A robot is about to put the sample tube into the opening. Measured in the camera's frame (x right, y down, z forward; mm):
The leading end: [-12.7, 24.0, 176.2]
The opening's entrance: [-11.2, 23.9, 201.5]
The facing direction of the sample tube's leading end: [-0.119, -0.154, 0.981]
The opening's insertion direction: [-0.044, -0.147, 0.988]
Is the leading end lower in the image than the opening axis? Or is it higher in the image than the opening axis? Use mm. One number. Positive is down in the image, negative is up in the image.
-3.5
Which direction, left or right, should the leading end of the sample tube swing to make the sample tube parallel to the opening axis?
Right
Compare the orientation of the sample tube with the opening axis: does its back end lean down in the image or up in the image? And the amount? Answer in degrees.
0.5 degrees down
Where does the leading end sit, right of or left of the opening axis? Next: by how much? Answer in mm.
2.6 mm left
